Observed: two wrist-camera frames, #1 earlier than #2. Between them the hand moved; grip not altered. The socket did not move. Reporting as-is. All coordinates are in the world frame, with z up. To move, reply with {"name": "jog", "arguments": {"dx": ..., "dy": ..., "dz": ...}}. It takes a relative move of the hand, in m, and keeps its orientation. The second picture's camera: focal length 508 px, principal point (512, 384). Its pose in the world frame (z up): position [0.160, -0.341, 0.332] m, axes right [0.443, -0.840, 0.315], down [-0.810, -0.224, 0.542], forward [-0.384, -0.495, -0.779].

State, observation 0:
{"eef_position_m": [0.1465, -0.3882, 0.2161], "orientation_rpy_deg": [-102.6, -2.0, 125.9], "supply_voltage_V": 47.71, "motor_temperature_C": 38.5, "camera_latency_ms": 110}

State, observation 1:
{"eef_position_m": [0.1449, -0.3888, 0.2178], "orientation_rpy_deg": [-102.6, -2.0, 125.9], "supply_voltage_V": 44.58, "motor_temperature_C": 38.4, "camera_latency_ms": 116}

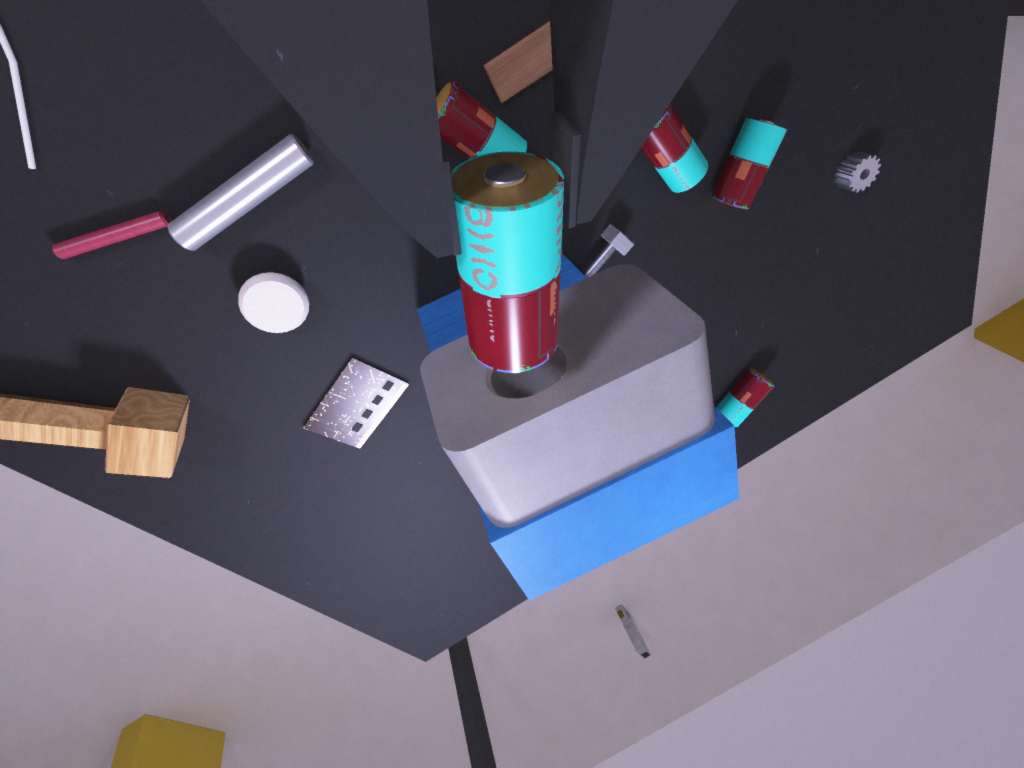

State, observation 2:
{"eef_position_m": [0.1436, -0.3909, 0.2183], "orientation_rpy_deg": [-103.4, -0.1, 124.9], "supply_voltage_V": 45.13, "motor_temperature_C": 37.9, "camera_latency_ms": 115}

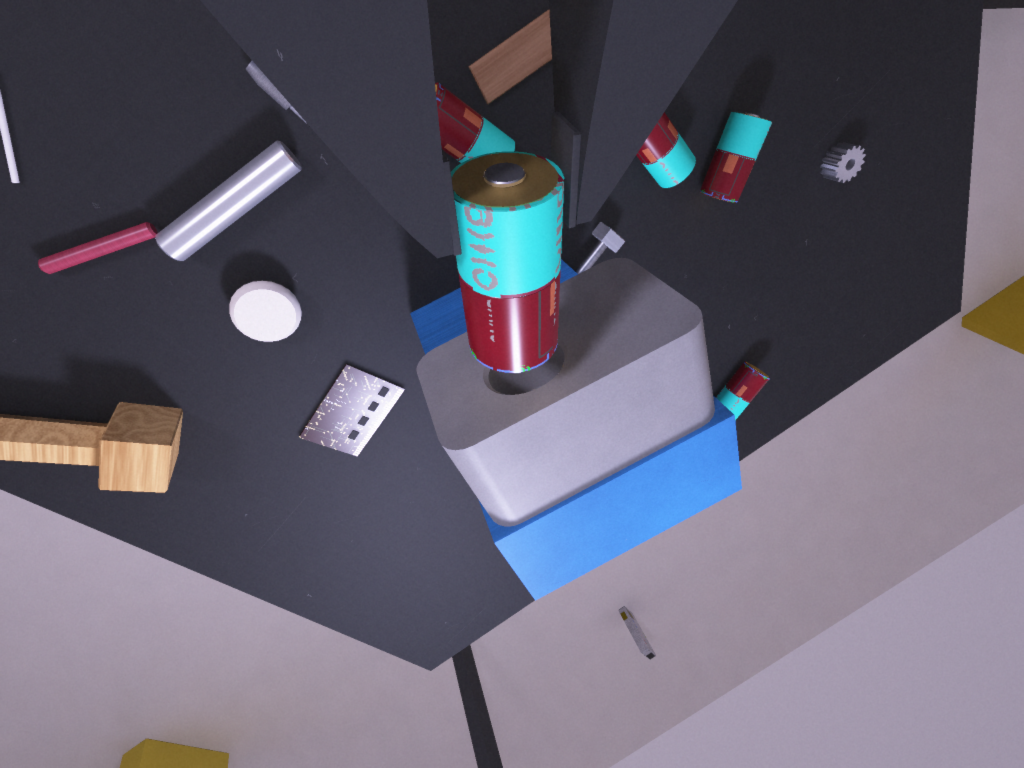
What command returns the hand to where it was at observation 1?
{"name": "jog", "arguments": {"dx": 0.0013, "dy": 0.0021, "dz": -0.0005}}

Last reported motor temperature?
37.9 C

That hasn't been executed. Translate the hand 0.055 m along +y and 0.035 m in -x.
{"name": "jog", "arguments": {"dx": -0.0350, "dy": 0.0550, "dz": 0.0000}}
